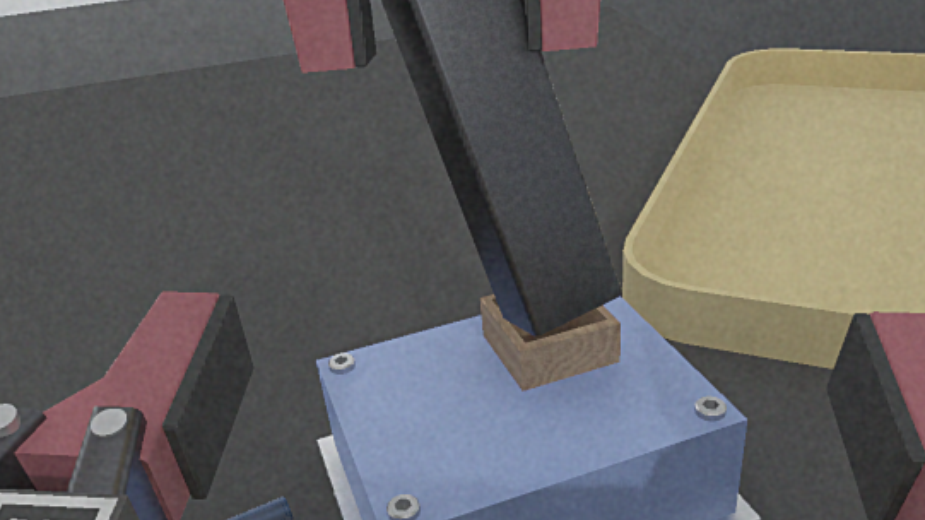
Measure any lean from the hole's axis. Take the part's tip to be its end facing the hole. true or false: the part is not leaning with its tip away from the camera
true
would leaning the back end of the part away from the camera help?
no
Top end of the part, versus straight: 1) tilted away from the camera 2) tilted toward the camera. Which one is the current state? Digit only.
1
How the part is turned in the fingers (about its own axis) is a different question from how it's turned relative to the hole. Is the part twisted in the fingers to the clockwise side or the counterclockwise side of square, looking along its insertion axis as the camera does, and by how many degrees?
the counterclockwise side, 19 degrees
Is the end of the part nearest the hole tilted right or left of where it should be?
right
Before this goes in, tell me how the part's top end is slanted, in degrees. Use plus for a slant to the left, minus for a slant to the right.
+17°
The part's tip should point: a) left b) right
a
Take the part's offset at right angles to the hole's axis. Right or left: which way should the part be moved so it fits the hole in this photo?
left
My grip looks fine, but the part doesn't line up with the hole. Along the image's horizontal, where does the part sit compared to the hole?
To the right of it.
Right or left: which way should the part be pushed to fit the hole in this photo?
It should be pushed to the left.
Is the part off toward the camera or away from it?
toward
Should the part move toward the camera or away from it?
away
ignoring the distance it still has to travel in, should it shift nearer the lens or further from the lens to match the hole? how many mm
further from the lens, 23.1 mm
